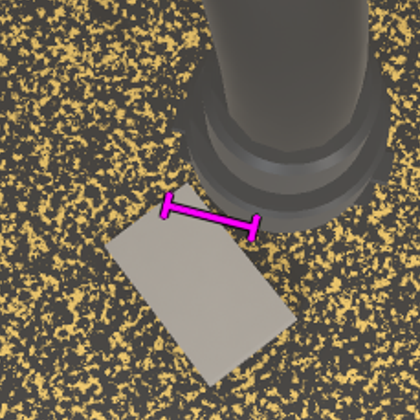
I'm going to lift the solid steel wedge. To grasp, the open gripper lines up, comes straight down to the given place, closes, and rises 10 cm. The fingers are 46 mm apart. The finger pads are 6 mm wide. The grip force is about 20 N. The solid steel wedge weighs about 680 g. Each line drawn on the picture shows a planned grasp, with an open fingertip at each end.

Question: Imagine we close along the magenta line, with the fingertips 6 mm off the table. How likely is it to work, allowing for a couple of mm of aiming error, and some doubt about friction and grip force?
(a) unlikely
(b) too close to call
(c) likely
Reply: a
